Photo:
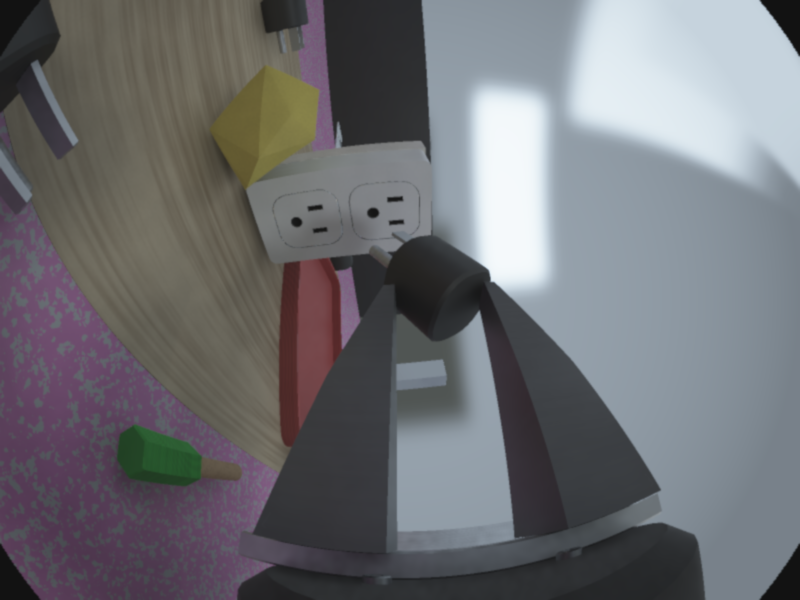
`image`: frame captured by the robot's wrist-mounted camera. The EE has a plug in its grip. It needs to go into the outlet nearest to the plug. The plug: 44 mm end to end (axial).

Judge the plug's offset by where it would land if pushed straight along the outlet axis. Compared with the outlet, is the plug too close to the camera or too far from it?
Too far
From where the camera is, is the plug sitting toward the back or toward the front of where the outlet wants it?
back
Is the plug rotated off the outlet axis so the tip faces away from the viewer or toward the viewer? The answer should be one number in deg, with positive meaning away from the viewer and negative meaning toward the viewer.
-1.5
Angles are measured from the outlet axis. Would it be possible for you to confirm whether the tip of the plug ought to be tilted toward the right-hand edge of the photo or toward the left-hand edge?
It ought to be tilted toward the right-hand edge.
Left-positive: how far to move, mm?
-1 mm
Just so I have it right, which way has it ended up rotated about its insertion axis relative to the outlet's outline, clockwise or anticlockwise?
Clockwise
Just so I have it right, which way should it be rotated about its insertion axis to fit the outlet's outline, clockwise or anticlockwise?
Anticlockwise
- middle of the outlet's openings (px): (385, 211)
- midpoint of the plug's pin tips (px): (384, 247)
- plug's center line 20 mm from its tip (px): (416, 271)
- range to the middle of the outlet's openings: 14.2 cm
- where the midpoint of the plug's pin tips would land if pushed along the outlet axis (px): (382, 218)
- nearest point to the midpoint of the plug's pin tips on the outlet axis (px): (387, 239)
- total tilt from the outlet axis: 34.0 degrees
